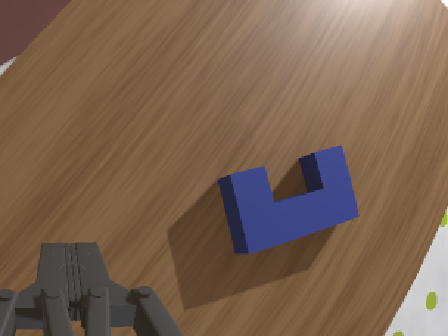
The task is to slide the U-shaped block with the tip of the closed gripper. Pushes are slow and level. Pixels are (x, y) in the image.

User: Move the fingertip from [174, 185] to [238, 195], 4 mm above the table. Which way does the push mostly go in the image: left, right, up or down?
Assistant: right

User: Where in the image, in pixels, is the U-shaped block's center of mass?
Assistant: [293, 203]

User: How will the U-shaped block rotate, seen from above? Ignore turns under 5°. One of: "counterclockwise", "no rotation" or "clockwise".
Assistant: no rotation
